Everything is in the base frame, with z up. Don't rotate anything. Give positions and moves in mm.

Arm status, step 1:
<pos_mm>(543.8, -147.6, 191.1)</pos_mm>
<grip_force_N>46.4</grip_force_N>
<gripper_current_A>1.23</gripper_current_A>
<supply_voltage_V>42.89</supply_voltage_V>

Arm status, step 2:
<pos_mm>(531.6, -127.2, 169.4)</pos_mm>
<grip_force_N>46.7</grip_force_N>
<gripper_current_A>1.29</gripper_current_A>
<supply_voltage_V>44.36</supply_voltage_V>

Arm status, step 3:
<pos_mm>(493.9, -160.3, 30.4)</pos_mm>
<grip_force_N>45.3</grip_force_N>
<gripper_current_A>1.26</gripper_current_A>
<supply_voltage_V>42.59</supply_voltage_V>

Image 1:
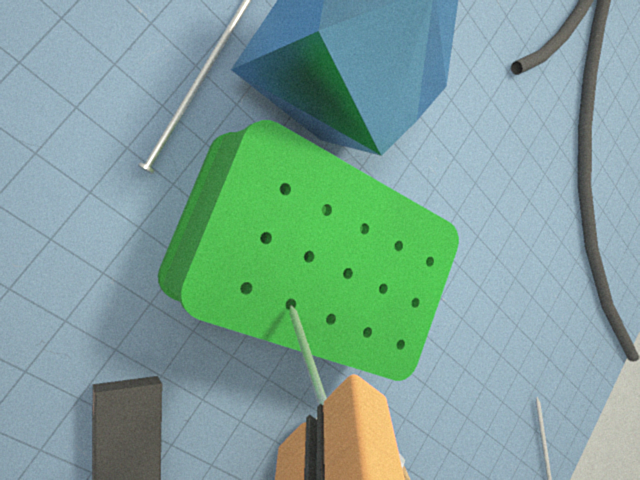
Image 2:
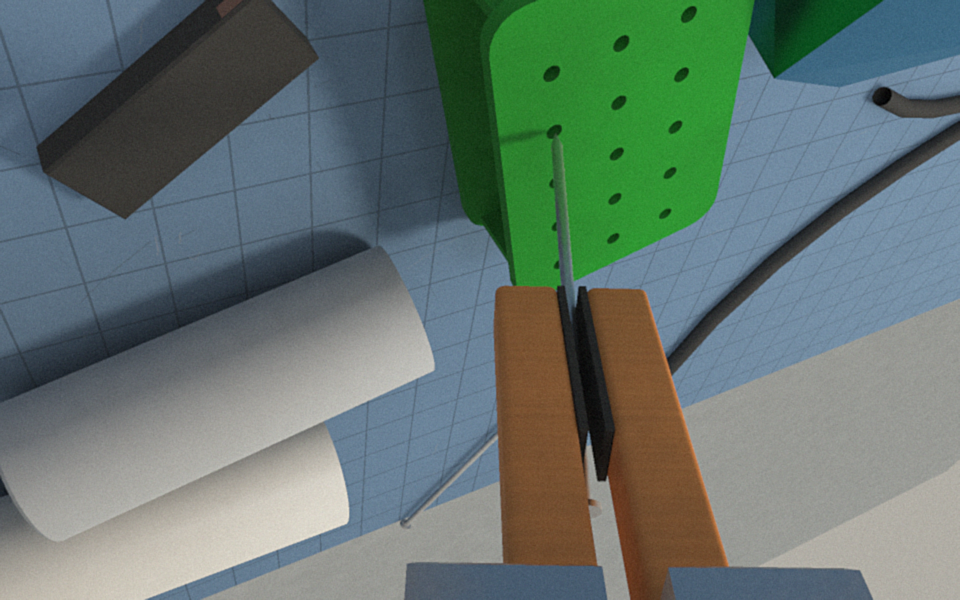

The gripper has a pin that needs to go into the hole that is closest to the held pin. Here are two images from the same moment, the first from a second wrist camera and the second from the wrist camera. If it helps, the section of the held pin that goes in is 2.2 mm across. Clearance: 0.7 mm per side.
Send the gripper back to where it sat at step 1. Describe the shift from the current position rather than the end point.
(49.9, 12.7, 160.7)
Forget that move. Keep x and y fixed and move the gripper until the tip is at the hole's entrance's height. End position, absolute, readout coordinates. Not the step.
(493.9, -160.3, 29.2)
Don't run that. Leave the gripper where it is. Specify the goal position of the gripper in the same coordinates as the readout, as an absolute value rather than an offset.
(493.9, -160.3, 30.4)
